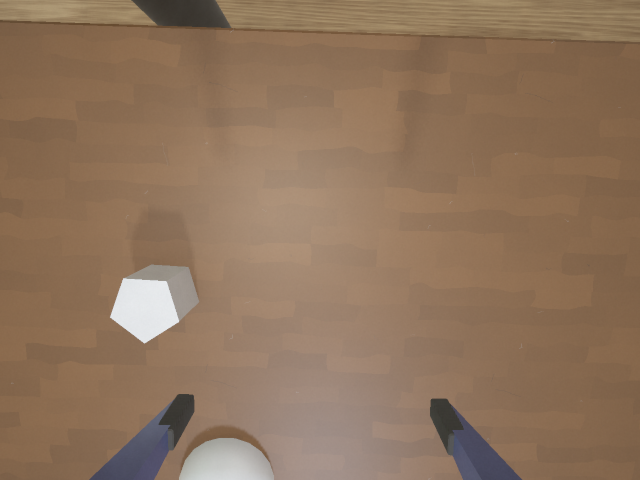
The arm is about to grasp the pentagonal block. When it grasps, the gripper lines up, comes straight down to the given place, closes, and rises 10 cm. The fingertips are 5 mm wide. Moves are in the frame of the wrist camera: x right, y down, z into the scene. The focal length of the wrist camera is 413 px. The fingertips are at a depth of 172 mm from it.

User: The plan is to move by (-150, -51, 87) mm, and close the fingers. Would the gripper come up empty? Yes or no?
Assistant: Yes
